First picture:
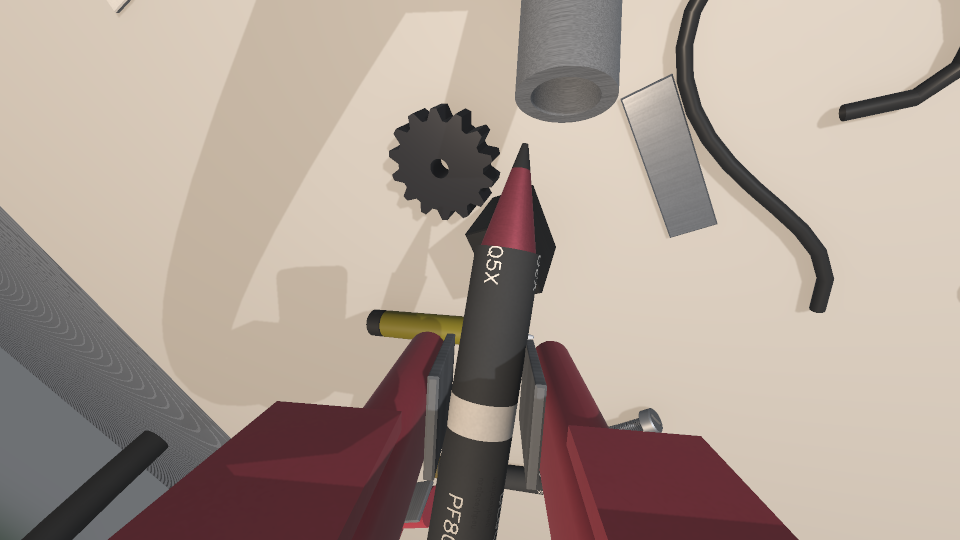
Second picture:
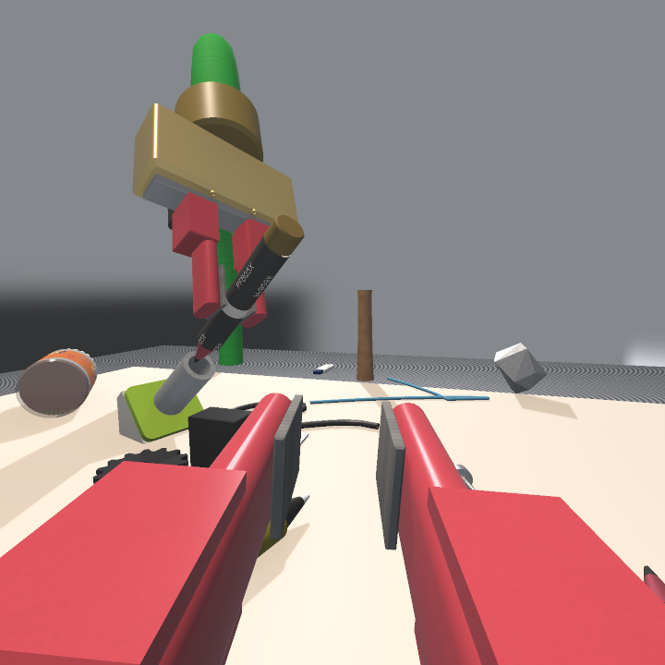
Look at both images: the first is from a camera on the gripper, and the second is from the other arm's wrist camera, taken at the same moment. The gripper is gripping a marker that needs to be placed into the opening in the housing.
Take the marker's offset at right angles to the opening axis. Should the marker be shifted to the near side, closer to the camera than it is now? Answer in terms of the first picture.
Yes

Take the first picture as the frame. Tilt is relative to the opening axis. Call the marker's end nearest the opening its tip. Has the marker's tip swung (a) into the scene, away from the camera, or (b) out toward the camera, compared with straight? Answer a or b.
b

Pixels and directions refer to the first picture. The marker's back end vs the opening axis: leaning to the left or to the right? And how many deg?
Left, 6 degrees

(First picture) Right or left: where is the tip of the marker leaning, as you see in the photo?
right
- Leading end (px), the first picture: (525, 144)
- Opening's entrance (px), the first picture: (565, 98)
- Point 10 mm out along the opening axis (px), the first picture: (563, 132)
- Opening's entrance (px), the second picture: (199, 365)
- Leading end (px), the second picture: (195, 361)
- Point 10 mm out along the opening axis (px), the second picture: (205, 358)
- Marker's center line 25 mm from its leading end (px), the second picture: (207, 344)
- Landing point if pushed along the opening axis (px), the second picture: (188, 369)
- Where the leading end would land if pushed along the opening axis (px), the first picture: (527, 106)

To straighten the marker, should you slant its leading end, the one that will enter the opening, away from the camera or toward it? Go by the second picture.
toward

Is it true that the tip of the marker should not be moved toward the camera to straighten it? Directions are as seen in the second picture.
No

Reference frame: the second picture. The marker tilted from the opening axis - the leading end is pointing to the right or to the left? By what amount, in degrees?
Right, 2 degrees
